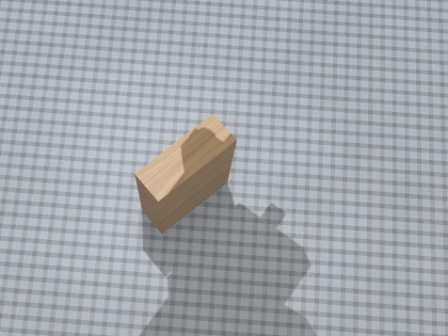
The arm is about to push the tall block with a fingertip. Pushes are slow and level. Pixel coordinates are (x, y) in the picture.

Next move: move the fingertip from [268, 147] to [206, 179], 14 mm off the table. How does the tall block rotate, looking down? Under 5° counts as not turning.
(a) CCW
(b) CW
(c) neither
c
